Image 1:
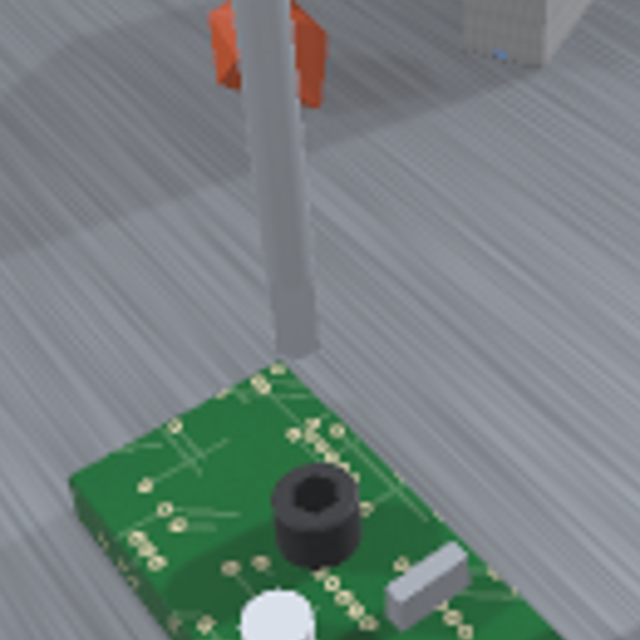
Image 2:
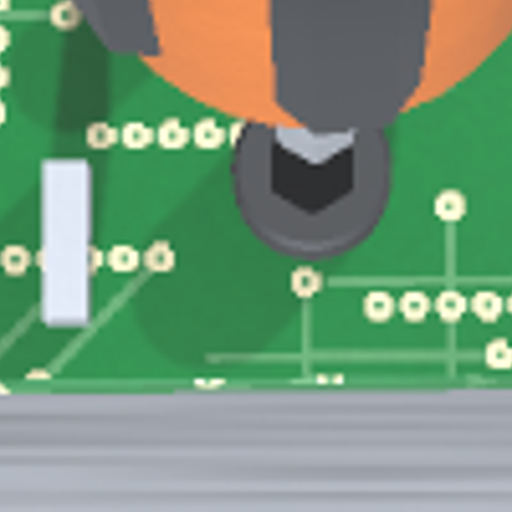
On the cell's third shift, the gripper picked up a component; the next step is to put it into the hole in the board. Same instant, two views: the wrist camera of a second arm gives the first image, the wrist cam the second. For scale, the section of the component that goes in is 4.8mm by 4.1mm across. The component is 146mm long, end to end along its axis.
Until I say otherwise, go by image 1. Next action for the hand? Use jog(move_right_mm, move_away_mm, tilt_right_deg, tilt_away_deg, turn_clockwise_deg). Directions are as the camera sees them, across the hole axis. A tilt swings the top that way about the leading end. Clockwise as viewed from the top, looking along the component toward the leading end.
jog(0.2, -0.2, 0, 0, 0)
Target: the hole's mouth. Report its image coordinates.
(315, 493)
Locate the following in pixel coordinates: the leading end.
(297, 344)
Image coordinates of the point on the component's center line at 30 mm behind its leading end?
(270, 94)
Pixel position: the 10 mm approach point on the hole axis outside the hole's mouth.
(308, 429)
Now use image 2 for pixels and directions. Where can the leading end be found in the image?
(315, 121)
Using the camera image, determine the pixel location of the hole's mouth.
(311, 167)
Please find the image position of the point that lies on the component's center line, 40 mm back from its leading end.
(315, 18)
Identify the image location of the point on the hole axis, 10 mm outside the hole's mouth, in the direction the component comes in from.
(311, 147)
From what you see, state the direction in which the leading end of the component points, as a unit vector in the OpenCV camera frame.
[-0.01, 0.33, 0.95]
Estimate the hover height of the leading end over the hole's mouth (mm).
22.0 mm
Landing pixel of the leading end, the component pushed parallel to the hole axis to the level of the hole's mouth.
(316, 165)
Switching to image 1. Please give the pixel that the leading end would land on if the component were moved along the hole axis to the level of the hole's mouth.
(313, 492)
